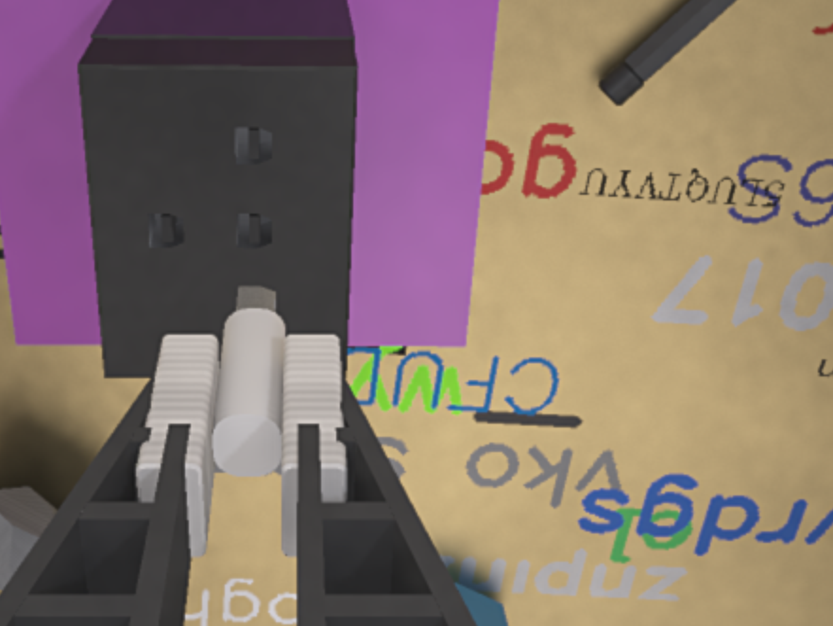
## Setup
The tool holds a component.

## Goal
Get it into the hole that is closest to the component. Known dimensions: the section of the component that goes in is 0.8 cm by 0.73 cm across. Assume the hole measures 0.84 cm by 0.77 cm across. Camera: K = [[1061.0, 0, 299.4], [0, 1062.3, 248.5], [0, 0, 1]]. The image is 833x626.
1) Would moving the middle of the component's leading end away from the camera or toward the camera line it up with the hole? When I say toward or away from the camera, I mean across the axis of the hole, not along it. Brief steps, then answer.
Leading end at (257, 303), hole at (254, 231)
Gap along the axis ≈ 27.5 mm
Pushed straight in, it lands at (260, 241)
Its miss has a component of 10.0 px away from the camera
Scale that way ≈ 4.05 px/mm
Offset = 10.0 / 4.05 = 2.5 mm
=> Toward

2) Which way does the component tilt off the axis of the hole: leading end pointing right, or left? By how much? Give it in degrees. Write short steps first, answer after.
Leading end at (257, 303)
30 mm back along its center line: (251, 393)
If it were straight, that would be at (253, 389)
The difference has a component of 2.2 px left
At about 5.74 px/mm, that's 2.2 / 5.74 = 0.4 mm
Its tail end leans asin(0.4 / 30) = 1° that way, so its leading end points right
=> Right, 1°

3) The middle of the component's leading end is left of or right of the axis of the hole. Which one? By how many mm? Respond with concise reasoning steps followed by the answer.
Leading end at (257, 303), hole at (254, 231)
Gap along the axis ≈ 27.5 mm
Pushed straight in, it lands at (260, 241)
Its miss has a component of 6.6 px right
Scale that way ≈ 4.51 px/mm
Offset = 6.6 / 4.51 = 1.5 mm
=> Right, 1.5 mm

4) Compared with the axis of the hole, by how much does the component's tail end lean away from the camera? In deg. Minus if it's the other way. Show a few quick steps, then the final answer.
If it were straight, the component would be seen about 30° from end-on
It's seen about 31° from end-on
Its tail end leans 31 - 30 = 1° away from the camera, so its leading end points toward the camera
=> 1

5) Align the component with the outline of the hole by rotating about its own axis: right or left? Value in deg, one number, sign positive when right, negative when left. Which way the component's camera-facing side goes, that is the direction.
1

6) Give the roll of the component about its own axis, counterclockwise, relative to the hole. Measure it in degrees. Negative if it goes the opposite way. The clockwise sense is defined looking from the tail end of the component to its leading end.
1
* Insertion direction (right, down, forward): [-0.01, -0.45, 0.89]
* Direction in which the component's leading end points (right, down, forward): [0.00, -0.48, 0.88]
